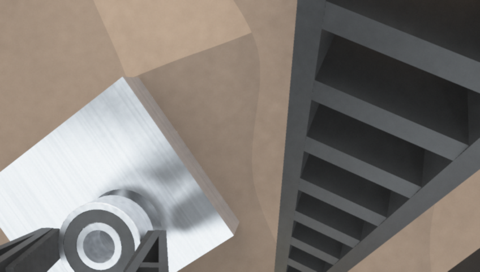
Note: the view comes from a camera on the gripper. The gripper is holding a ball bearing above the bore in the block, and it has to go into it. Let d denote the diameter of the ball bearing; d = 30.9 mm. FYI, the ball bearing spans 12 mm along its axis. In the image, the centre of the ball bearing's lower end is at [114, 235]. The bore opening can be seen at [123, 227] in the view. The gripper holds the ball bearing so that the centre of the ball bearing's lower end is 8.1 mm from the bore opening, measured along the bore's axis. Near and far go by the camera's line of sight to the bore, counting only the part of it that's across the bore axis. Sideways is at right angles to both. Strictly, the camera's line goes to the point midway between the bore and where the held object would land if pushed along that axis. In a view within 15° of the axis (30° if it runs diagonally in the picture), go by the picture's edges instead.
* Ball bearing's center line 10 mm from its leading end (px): [101, 244]
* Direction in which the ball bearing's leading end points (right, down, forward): [0.13, -0.06, 0.99]
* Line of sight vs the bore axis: 32°
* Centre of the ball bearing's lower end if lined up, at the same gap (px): [114, 235]
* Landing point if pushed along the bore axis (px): [124, 227]

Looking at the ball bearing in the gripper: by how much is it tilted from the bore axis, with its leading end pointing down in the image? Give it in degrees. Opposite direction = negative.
+2

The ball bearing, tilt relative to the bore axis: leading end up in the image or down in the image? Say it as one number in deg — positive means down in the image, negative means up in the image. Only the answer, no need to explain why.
+2

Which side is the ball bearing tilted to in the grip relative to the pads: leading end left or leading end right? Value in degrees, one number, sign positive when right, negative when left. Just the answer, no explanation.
+7
